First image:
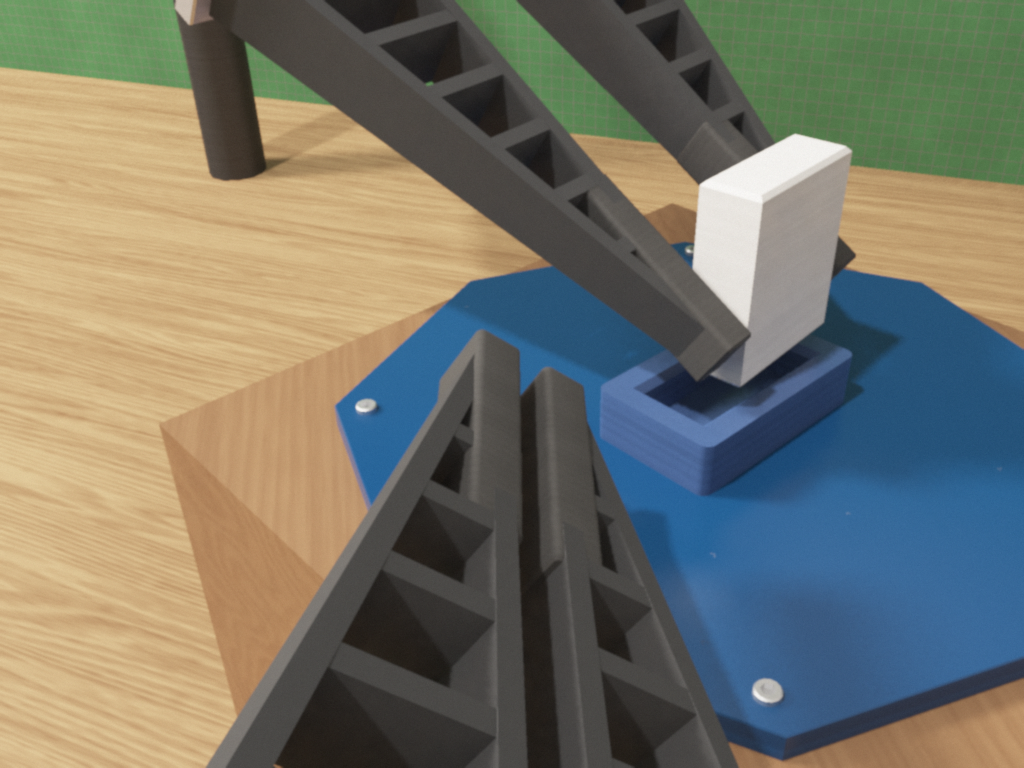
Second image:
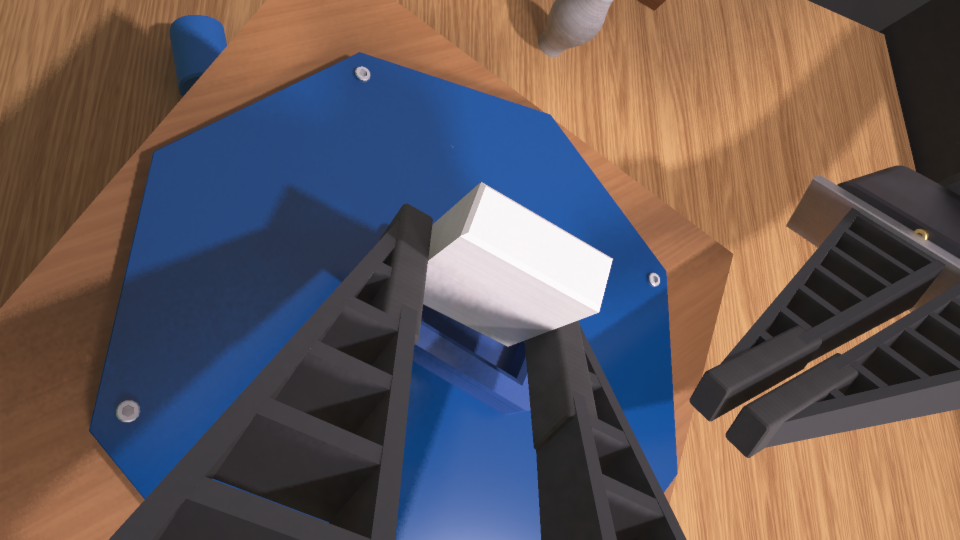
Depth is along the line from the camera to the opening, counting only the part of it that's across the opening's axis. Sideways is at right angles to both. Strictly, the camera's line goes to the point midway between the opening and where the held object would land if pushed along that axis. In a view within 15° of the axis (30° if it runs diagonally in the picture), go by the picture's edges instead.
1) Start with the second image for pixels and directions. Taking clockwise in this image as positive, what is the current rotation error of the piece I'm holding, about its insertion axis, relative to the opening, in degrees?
-5°
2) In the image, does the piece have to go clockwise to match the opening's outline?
Yes.
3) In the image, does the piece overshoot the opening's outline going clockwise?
No.
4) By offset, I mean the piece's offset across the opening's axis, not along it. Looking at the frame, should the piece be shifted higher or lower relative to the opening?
Lower
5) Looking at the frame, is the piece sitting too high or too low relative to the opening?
Too high
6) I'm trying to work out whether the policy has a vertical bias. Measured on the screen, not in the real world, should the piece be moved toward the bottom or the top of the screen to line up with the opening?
Bottom
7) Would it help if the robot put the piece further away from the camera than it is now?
Yes
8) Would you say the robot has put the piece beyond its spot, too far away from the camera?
No
